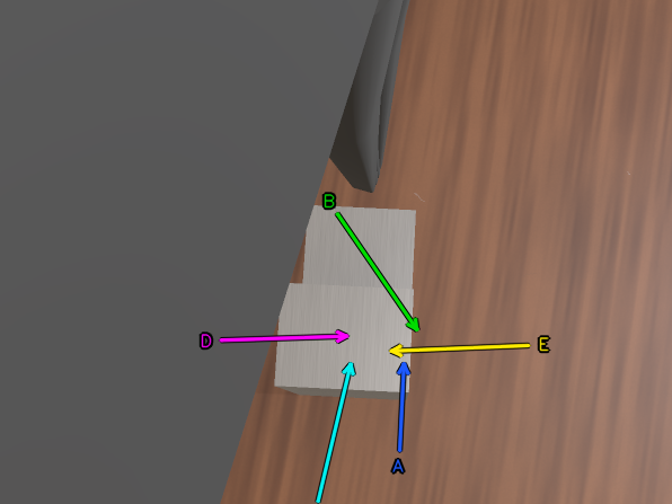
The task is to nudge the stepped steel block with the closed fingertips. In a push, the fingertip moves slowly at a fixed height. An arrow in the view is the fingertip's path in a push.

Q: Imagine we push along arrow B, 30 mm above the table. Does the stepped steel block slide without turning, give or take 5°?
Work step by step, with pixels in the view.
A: The push goes from [337, 214] to [416, 329].
In the view, it goes mostly down.
The center of mass is at [352, 329].
The push's line passes right of the center of mass.
Pushing down, right of the center of mass, turns it clockwise.
Answer: No.
